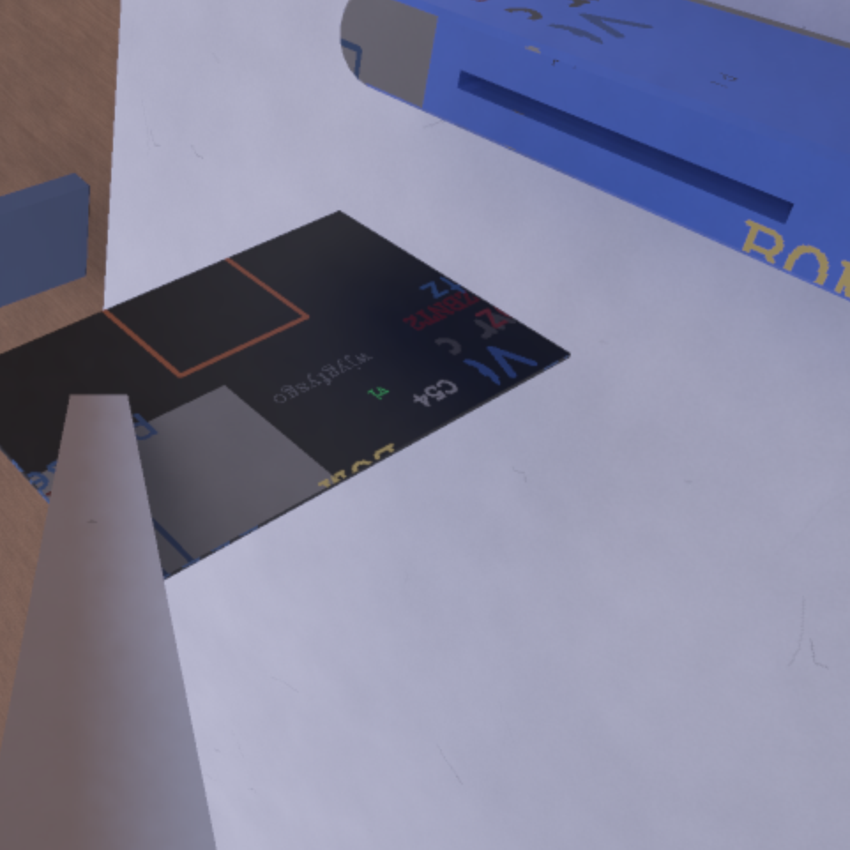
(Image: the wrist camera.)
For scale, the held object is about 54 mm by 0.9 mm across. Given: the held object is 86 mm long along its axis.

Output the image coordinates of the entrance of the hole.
(605, 139)

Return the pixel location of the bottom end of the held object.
(446, 277)

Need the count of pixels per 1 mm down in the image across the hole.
6.9

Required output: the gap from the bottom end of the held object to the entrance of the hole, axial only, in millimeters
2.1 mm

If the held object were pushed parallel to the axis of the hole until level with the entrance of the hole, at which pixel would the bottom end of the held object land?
(454, 273)

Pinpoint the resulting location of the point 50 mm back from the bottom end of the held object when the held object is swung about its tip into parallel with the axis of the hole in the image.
(221, 374)

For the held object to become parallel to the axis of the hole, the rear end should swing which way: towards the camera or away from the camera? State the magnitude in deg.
Towards, 1.6°

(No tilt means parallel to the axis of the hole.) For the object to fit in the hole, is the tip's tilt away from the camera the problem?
No

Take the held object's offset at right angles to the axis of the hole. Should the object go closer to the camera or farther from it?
Closer

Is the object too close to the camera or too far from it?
Too far

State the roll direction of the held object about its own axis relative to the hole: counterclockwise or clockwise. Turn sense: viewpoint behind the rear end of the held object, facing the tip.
Clockwise

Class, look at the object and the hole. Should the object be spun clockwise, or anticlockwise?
anticlockwise

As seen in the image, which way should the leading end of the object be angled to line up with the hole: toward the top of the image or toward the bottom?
bottom

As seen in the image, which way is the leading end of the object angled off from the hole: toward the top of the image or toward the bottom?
top

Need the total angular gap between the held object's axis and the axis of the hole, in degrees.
2.4°
